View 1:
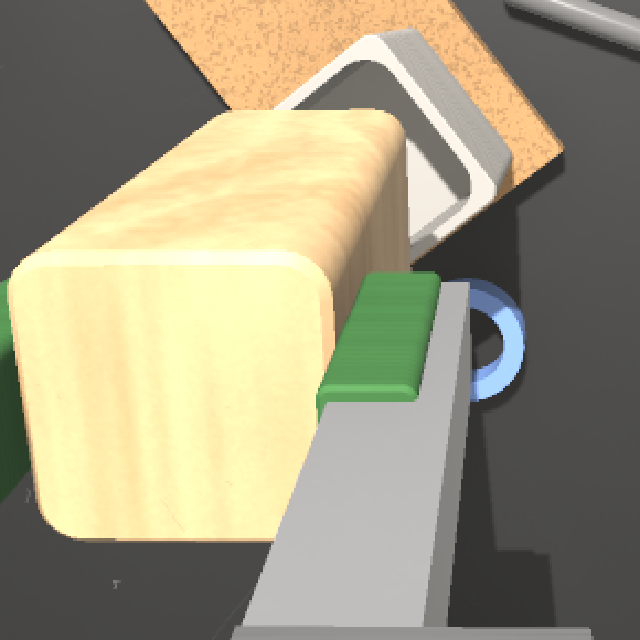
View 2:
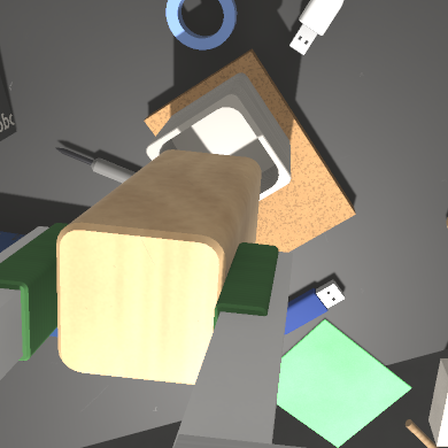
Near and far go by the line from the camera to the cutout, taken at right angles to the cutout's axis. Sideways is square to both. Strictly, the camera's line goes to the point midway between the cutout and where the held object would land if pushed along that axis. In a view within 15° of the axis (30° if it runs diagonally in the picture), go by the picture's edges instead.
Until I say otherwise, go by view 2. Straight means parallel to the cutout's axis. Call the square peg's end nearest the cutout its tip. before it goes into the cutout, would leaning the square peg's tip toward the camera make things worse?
no

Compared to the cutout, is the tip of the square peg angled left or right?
Right.
